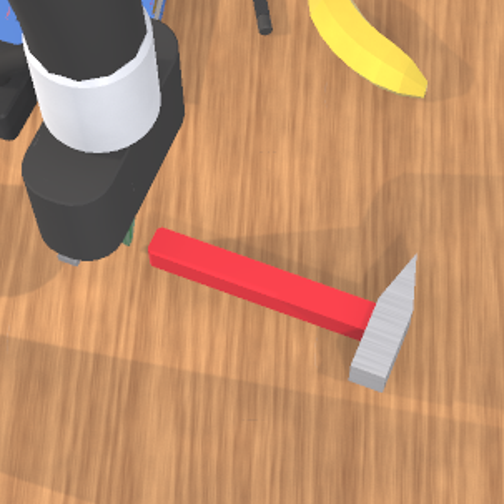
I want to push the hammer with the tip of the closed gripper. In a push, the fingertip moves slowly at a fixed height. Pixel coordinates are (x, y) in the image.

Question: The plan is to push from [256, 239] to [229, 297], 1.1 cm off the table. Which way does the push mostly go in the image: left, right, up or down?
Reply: down

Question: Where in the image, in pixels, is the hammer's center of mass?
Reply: [373, 326]

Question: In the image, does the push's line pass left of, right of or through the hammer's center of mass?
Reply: Left of it

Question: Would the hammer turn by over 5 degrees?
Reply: Yes
